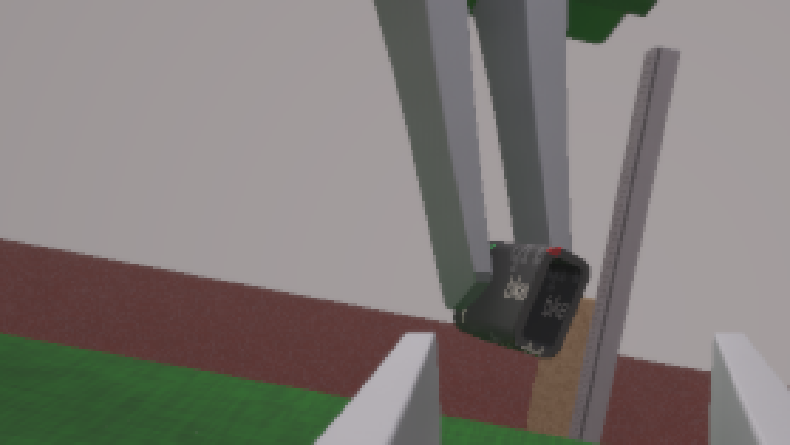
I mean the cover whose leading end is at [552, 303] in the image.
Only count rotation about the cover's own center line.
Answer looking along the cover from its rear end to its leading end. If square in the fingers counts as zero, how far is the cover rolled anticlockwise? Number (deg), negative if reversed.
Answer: 17
